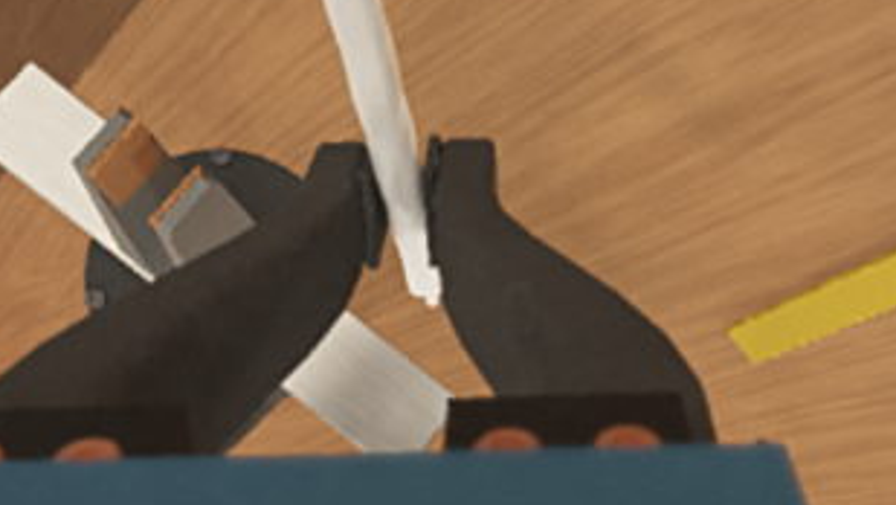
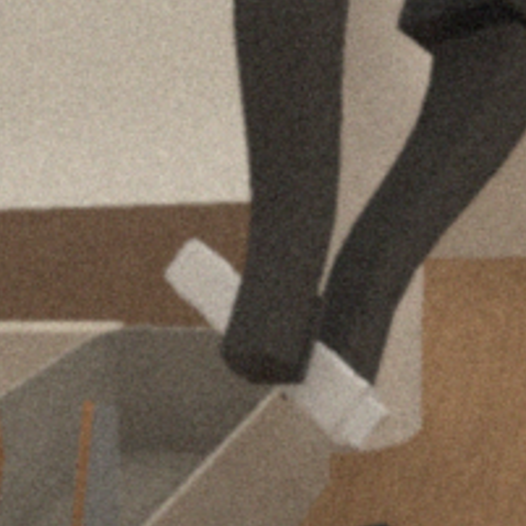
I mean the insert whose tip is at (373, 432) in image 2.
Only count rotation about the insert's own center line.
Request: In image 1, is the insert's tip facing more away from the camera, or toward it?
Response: away
